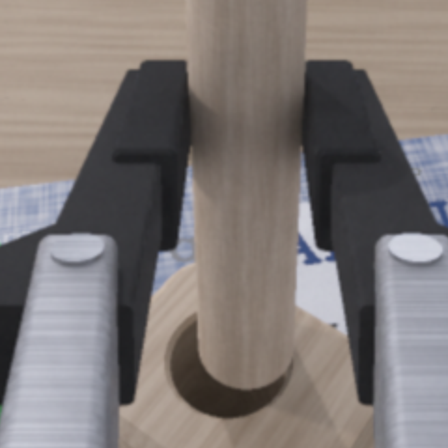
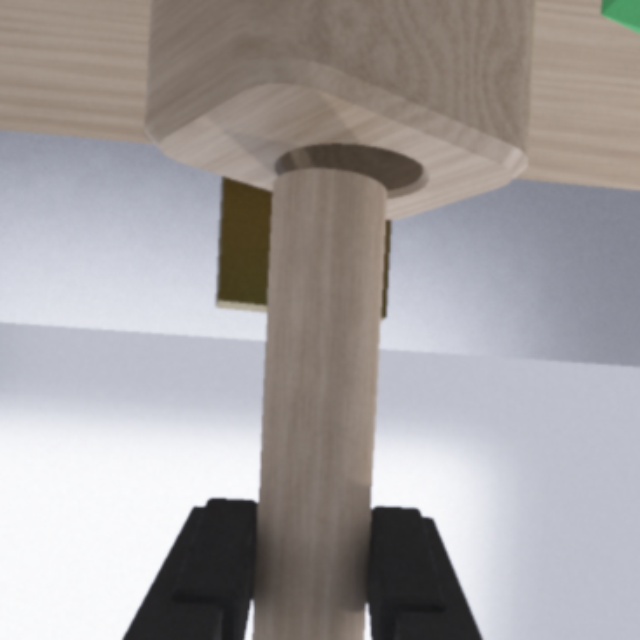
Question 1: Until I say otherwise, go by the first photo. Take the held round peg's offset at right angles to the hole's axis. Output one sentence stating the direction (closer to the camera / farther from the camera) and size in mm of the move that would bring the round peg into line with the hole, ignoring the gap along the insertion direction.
Move it 1.2 mm closer to the camera.
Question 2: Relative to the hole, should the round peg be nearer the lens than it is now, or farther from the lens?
Nearer
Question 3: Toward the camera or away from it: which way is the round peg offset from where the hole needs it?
Away
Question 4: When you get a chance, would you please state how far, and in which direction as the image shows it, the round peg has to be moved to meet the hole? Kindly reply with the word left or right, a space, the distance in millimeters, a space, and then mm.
left 2.8 mm
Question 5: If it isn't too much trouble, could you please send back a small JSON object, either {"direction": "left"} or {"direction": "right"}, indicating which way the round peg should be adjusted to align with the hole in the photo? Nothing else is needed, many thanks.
{"direction": "left"}
